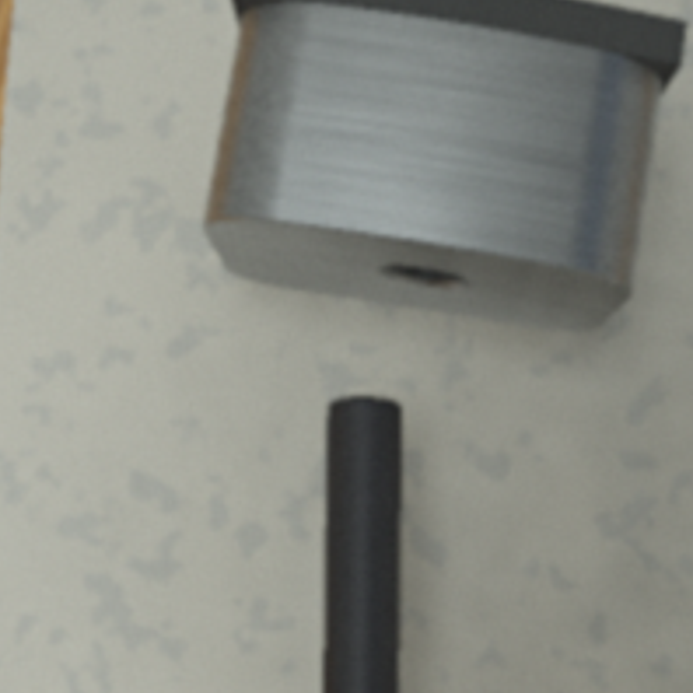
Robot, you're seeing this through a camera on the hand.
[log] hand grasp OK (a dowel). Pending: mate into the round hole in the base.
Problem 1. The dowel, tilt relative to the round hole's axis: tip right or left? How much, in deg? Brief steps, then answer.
Tip at (364, 403)
30 mm back along its center line: (361, 616)
If it were straight, that would be at (331, 614)
The difference has a component of 30.7 px right
At about 7.2 px/mm, that's 30.7 / 7.2 = 4.3 mm
Its tail end leans asin(4.3 / 30) = 8° that way, so its tip points left
Answer: 8° left
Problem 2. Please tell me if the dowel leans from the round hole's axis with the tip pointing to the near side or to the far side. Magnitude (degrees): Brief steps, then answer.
If it were straight, the dowel would be seen about 84° from end-on
It's seen about 77° from end-on
Its tail end leans 84 - 77 = 7° to the near side, so its tip points to the far side
Answer: 7° to the far side
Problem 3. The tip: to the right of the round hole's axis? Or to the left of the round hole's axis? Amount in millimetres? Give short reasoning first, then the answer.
Tip at (364, 403), round hole at (424, 276)
Gap along the axis ≈ 18.7 mm
Pushed straight in, it lands at (385, 274)
Its miss has a component of 38.4 px left
Scale that way ≈ 7.23 px/mm
Offset = 38.4 / 7.23 = 5.3 mm
Answer: 5.3 mm left
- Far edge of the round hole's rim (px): (422, 284)
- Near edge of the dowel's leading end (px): (364, 395)
